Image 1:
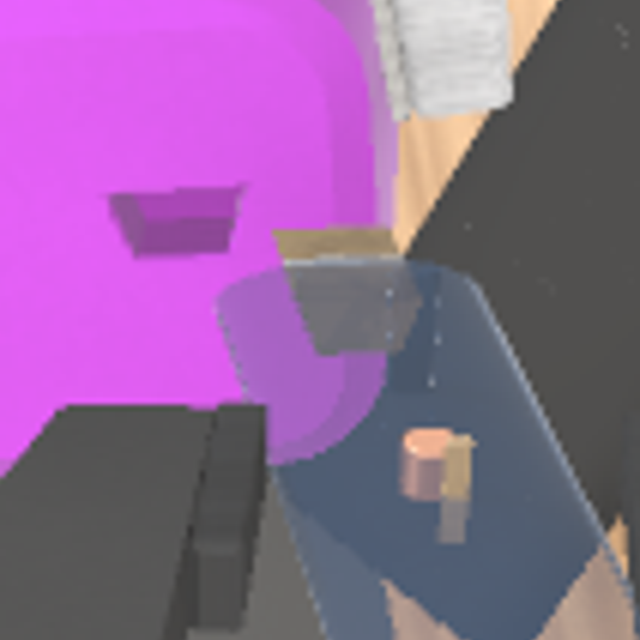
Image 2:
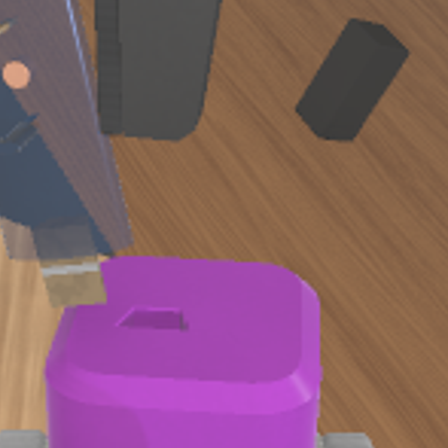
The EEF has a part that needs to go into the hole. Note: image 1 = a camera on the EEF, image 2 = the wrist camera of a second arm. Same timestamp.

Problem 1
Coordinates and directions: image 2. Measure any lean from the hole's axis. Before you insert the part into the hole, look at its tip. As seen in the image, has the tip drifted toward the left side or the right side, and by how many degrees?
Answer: The right side, 11 degrees

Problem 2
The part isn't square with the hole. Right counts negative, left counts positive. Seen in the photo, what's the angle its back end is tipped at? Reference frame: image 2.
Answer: 11°

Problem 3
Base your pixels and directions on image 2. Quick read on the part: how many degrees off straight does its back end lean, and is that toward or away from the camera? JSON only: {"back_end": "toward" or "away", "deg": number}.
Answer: {"back_end": "away", "deg": 7}

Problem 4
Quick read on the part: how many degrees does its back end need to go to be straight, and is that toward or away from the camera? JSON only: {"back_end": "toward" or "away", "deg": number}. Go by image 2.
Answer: {"back_end": "toward", "deg": 7}

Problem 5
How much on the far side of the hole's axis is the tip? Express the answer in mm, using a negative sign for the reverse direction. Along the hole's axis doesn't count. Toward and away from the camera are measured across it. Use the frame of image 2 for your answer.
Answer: +2.6

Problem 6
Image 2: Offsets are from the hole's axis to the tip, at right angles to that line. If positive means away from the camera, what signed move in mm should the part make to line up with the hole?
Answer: -2.6 mm

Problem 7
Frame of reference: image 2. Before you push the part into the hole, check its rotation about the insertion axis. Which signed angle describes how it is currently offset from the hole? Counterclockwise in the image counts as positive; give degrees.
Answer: -7°

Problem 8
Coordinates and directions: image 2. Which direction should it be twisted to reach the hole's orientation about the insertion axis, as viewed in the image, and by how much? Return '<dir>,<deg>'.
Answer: counterclockwise,7
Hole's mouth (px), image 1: (178, 225)
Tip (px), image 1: (328, 251)
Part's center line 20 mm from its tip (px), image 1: (409, 444)
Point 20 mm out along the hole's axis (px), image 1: (140, 389)
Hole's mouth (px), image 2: (154, 317)
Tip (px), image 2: (83, 299)
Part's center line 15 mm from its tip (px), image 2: (47, 159)
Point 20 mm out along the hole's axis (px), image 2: (155, 130)
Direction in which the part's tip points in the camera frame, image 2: [0.18, 0.91, 0.37]
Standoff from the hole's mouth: 0.7 mm
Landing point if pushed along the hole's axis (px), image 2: (83, 305)
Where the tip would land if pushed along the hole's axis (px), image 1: (328, 246)

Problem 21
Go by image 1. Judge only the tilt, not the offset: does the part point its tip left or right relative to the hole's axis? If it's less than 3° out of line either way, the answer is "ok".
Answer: Left
